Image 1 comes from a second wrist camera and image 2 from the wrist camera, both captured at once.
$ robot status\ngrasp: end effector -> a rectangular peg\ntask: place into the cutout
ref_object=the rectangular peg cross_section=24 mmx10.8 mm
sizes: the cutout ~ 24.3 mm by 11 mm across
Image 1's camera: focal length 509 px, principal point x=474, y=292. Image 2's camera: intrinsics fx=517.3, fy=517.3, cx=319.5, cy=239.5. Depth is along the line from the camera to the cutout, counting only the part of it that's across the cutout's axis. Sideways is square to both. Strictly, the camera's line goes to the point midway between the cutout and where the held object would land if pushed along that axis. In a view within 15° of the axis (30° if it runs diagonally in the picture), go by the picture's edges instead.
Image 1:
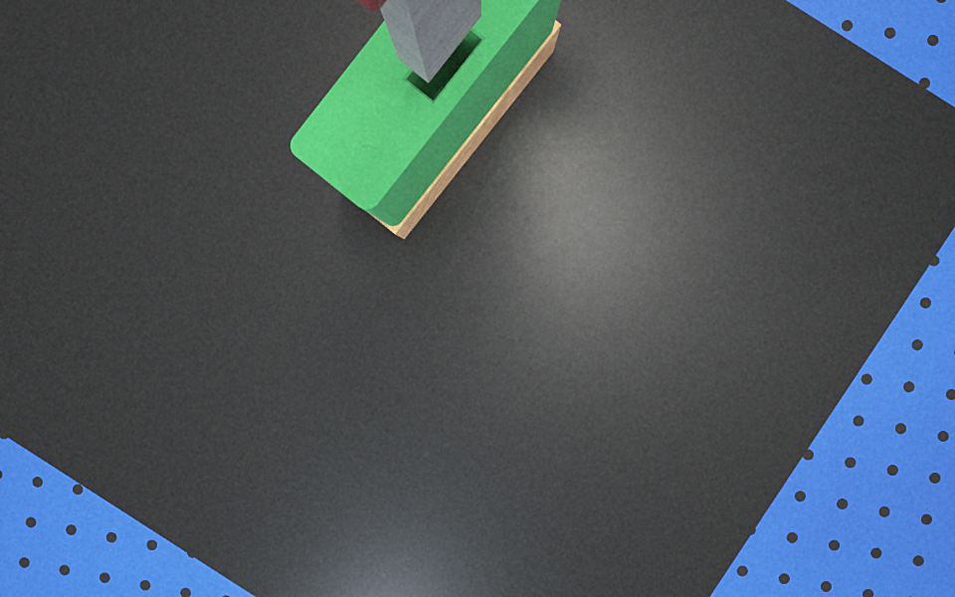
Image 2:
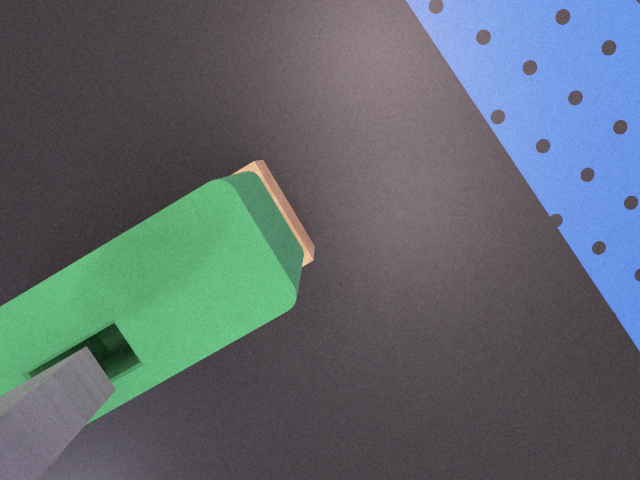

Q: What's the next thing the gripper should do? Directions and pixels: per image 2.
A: It's lined up and straight, so guide it straight in.
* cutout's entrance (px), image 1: x=443, y=58
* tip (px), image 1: x=440, y=37
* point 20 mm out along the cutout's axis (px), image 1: x=438, y=25
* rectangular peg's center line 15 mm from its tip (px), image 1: x=435, y=9
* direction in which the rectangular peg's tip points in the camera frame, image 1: [0.02, -0.01, 1.00]
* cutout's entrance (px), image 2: x=82, y=368
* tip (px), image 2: x=53, y=395
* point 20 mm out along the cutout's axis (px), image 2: x=35, y=412
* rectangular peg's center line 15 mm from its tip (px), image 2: x=9, y=434
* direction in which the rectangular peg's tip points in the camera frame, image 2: [0.00, -0.17, 0.99]
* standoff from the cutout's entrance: 13.2 mm
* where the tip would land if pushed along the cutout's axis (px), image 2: x=82, y=369
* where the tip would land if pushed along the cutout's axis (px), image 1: x=443, y=58
